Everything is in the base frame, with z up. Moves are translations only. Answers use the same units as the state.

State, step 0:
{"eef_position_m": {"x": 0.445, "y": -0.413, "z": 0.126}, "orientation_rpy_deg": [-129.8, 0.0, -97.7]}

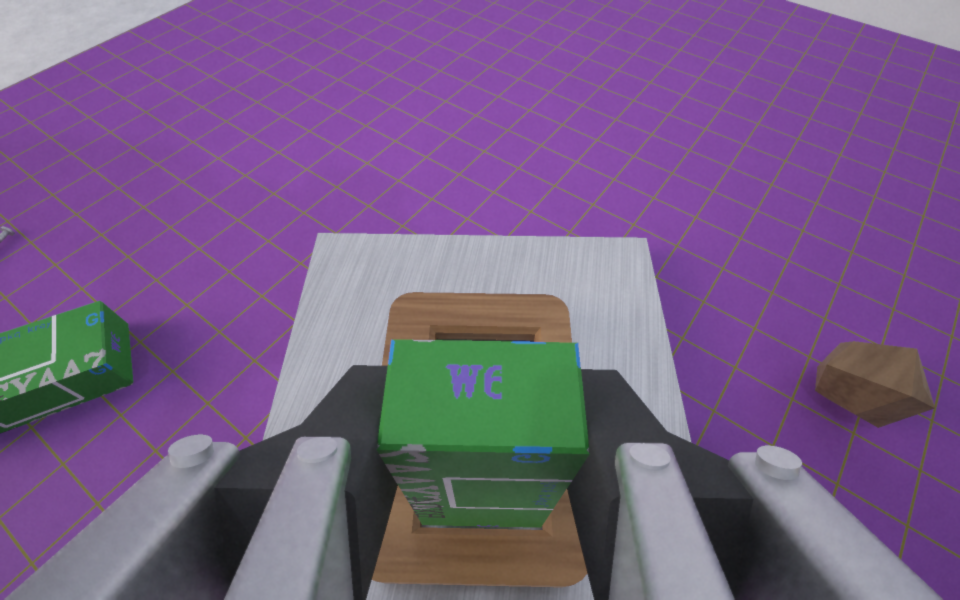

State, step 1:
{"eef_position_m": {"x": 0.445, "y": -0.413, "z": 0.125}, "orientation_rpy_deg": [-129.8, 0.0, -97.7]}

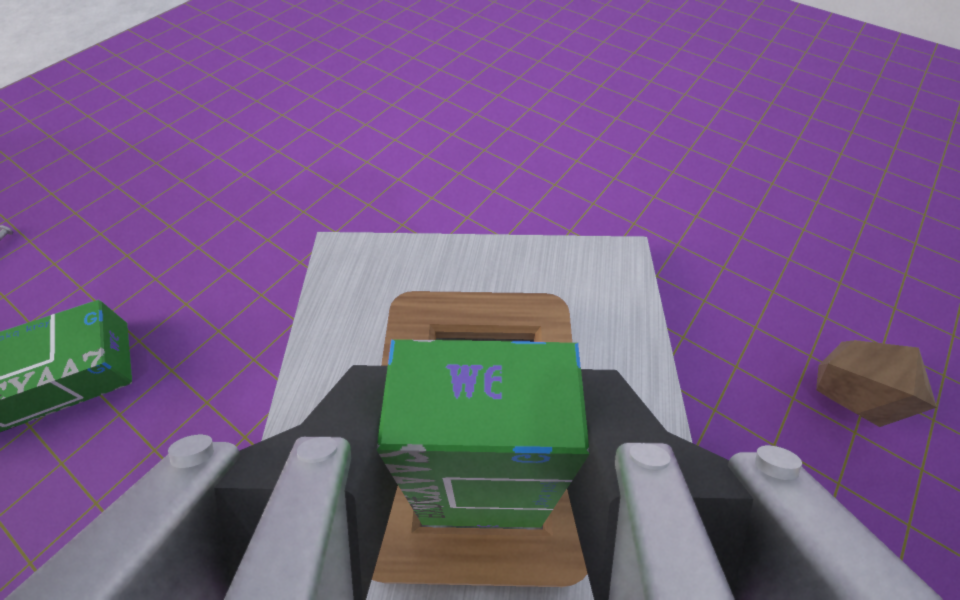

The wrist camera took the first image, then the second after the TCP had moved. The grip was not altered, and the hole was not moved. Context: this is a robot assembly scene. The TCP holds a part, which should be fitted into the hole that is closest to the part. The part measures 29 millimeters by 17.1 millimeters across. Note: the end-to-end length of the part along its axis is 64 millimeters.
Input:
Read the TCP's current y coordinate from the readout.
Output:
-0.413

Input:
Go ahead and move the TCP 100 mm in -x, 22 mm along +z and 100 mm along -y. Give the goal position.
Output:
{"x": 0.345, "y": -0.513, "z": 0.147}

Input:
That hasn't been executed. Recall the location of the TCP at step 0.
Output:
{"x": 0.445, "y": -0.413, "z": 0.126}
